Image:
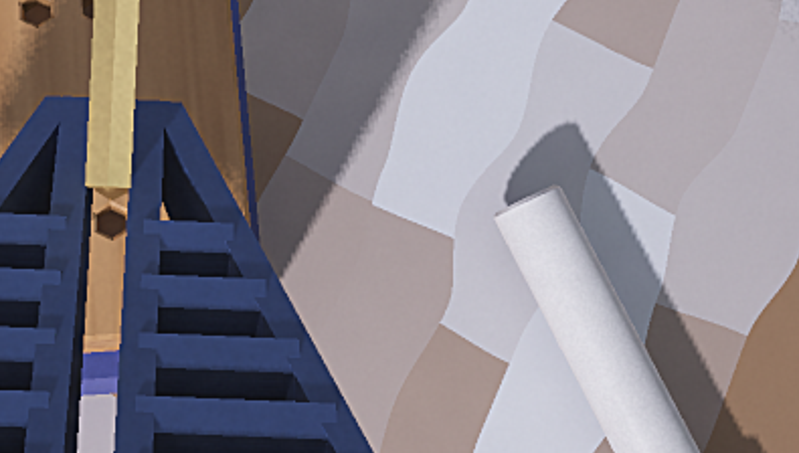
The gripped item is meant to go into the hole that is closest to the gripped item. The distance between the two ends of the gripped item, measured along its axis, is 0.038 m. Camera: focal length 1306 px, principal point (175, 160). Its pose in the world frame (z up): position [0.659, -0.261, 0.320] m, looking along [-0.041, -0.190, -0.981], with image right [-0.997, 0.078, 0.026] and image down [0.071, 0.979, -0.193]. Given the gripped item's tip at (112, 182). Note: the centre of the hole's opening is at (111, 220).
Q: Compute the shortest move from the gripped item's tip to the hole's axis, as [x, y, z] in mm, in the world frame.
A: [0.7, -0.7, 0.0]

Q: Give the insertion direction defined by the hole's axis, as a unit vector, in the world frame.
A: [0.00, 0.00, -1.00]

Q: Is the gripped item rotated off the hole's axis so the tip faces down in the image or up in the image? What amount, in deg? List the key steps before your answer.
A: Tip at (112, 182)
30 mm back along its center line: (109, 166)
If it were straight, that would be at (104, 118)
The difference has a component of 47.3 px down in the image
At about 11.97 px/mm, that's 47.3 / 11.97 = 4.0 mm
Its rear end leans asin(4.0 / 30) = 8° that way, so its tip points up in the image
Final answer: 8° up

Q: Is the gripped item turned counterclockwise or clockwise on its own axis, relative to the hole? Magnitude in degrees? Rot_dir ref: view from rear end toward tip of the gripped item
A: 7° clockwise

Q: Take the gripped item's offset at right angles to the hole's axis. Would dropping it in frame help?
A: No

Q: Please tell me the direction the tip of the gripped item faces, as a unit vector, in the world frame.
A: [0.01, -0.13, -0.99]

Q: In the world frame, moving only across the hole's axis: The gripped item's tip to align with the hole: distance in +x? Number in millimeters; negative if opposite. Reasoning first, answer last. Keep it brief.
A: Move right ≈ -0.8 mm, along [-1.00, 0.08, 0.00]
Move down in the image ≈ -0.7 mm, along [0.08, 1.00, 0.00]
x: -0.8 × -1.0 + -0.7 × 0.08 = 0.7 mm
Final answer: 0.7

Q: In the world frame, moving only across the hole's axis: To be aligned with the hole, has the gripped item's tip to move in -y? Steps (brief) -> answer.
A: Move right ≈ -0.8 mm, along [-1.00, 0.08, 0.00]
Move down in the image ≈ -0.7 mm, along [0.08, 1.00, 0.00]
y: -0.8 × 0.08 + -0.7 × 1.0 = -0.8 mm
Final answer: yes

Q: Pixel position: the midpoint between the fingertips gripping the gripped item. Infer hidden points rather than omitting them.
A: (113, 132)

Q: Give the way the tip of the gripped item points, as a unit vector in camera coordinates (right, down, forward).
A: [-0.04, 0.06, 1.00]

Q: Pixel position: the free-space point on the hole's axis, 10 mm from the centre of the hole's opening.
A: (109, 208)

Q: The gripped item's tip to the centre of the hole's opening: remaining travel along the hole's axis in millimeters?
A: Unclear when looking along the axis: about 21 to 39 mm. A side view would settle it.

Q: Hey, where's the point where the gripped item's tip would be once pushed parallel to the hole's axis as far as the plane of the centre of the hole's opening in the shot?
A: (117, 226)

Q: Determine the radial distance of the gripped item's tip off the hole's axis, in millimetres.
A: 1.0
